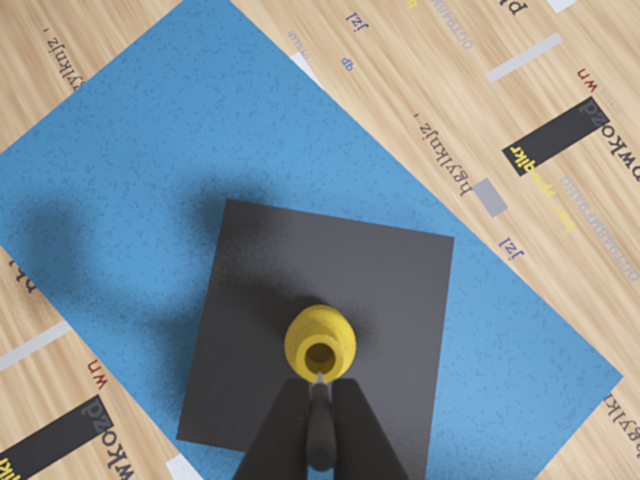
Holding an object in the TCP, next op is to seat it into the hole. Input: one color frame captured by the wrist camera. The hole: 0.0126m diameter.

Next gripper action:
Move the object 3.0 mm up in the image. Then slide it straight in.
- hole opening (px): (320, 358)
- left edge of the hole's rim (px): (304, 358)
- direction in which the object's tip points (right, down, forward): [-0.01, 0.14, 0.99]
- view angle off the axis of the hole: 11°
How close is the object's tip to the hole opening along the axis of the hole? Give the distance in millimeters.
Unclear from nearly end-on: probably 9 to 25 mm. A look from the side would settle it.
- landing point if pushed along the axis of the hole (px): (319, 366)
